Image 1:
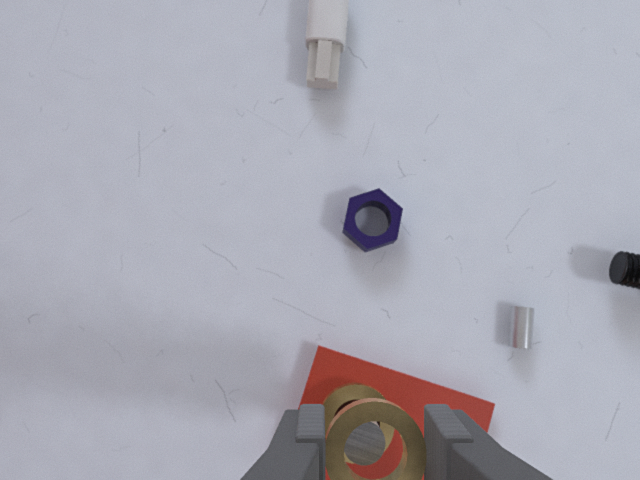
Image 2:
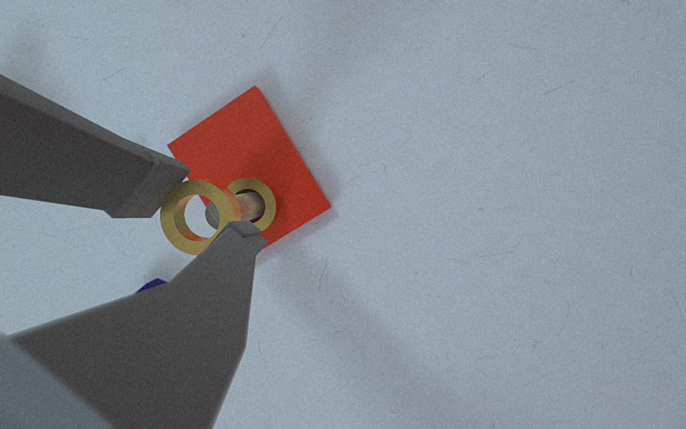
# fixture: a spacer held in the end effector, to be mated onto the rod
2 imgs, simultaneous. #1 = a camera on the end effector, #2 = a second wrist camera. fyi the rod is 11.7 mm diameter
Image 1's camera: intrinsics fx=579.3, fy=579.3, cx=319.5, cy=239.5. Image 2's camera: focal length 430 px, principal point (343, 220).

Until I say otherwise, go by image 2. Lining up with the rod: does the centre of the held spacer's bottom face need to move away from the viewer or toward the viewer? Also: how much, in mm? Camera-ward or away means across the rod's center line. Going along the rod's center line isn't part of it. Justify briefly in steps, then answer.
Leading end at (206, 215), rod at (220, 214)
Gap along the axis ≈ 9.1 mm
Pushed straight on, it lands at (216, 212)
Its miss has a component of 3.5 px away from the viewer
Scale that way ≈ 2.64 px/mm
Offset = 3.5 / 2.64 = 1.3 mm
Answer: toward, 1.3 mm
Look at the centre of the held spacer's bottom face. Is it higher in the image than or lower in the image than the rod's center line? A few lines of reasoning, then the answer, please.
Leading end at (206, 215), rod at (220, 214)
Gap along the axis ≈ 9.1 mm
Pushed straight on, it lands at (216, 212)
Its miss has a component of 2.8 px toward the top of the picture
Scale that way ≈ 2.77 px/mm
Offset = 2.8 / 2.77 = 1.0 mm
Answer: higher
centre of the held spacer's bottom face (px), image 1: (372, 447)
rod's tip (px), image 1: (363, 442)
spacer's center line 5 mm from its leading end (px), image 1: (374, 451)
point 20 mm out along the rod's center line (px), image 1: (370, 459)
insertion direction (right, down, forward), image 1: [0.00, 0.15, 0.99]
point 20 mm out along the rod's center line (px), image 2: (196, 221)
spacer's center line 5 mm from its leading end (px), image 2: (199, 217)
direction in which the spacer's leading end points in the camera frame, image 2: [0.09, -0.12, 0.99]
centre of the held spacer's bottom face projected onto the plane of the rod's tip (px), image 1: (369, 440)
